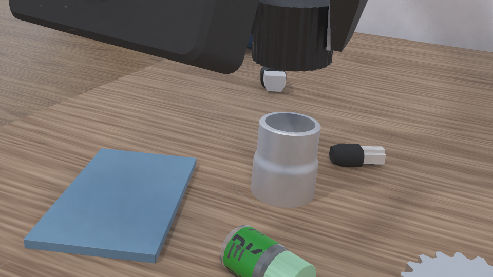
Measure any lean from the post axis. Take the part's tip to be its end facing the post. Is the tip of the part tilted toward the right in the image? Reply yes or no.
yes
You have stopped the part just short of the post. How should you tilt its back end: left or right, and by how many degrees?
Right, 2.3°
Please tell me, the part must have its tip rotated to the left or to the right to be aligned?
To the left.
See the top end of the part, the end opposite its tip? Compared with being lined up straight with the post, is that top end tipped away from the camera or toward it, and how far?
Toward the camera, 2.5 degrees.
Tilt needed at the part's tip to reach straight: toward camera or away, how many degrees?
Toward, 2.5°
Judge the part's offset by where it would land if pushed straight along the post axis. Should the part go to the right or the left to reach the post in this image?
The right
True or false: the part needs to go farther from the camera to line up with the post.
True
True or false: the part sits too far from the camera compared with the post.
False
